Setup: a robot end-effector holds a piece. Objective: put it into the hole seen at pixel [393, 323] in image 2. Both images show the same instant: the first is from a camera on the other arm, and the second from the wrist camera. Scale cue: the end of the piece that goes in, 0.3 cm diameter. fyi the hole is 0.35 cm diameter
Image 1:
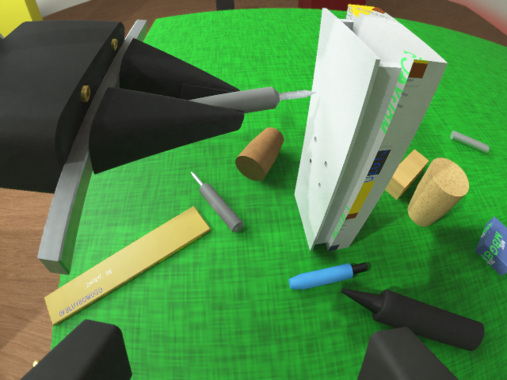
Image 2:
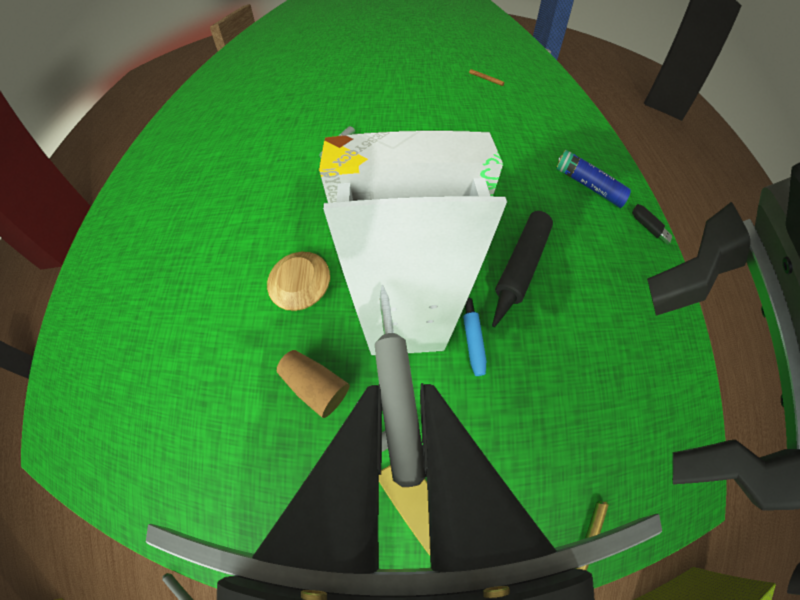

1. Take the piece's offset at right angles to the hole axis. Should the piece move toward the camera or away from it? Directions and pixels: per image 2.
away
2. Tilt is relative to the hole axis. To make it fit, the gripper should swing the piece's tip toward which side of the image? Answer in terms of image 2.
Right
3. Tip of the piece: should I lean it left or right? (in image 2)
Right.
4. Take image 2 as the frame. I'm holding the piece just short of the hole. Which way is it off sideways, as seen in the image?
Left.
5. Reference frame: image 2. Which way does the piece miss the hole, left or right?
left
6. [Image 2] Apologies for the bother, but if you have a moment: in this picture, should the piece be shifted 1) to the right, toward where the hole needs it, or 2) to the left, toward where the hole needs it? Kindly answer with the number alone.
1
